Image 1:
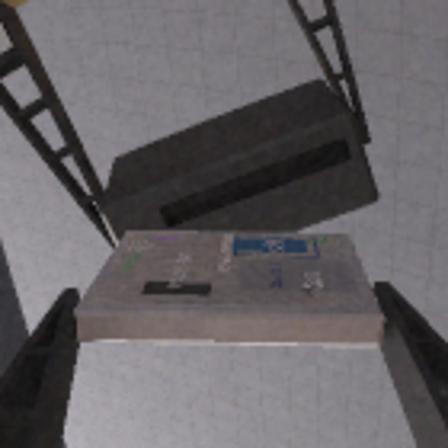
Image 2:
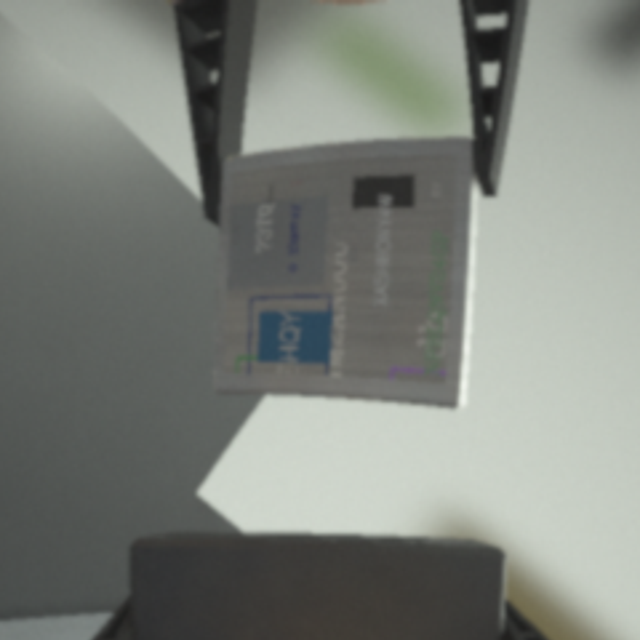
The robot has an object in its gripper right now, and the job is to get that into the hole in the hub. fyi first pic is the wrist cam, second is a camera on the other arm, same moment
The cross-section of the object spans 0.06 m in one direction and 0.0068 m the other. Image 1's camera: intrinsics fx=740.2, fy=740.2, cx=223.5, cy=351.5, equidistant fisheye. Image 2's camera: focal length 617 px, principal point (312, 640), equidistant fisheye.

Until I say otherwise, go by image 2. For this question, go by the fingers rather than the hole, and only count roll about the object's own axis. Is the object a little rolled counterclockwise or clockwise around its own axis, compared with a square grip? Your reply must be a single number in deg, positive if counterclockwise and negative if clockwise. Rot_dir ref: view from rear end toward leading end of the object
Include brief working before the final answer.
Across its leading end, its midline runs from (222, 393) to (457, 409)
Square in the fingers, that would run from (222, 393) to (457, 409)
So it's rolled about 0°
Answer: 0

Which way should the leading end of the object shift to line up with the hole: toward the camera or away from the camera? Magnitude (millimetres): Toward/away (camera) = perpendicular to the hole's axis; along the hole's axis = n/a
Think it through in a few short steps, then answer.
Image 2: leading end at (331, 398), hole at (289, 537)
Image 1: leading end at (237, 242), hole at (254, 182)
Let g be the gap along the axis, d the offset away from image 2's camera, and s the offset to the right in image 2
s ≈ 8.9 mm
In image 2 it looks 32.2 mm out along the axis: 1.0 g + 0.07 d = 32.2
In image 1 it looks 14.4 mm out along the axis: 0.36 g + 0.92 d + 0.16 s = 14.4
Solving: g = 32.1 mm, d = 1.5 mm
Answer: toward, 1.5 mm

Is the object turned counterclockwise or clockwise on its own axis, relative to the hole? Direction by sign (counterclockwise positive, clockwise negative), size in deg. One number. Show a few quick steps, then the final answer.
Across its leading end, its midline runs from (222, 393) to (457, 409)
Matched to the hole, that would run from (205, 394) to (457, 407)
So it's rolled about 21° clockwise
Answer: -21

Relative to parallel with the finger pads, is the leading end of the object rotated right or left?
left

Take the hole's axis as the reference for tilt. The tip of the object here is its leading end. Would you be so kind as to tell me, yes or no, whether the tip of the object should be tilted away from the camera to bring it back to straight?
No

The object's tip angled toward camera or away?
away
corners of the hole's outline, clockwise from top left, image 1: (157, 207), (345, 137), (352, 159), (167, 228)
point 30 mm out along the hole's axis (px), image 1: (264, 221)
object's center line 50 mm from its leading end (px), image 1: (229, 308)
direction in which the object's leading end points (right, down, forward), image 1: [0.05, -0.41, 0.91]
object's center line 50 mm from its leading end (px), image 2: (341, 189)
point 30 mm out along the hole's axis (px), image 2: (292, 405)
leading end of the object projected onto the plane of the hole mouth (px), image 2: (328, 537)
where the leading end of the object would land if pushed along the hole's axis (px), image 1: (230, 198)

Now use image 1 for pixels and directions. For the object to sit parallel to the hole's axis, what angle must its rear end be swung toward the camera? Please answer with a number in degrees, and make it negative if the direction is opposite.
-10
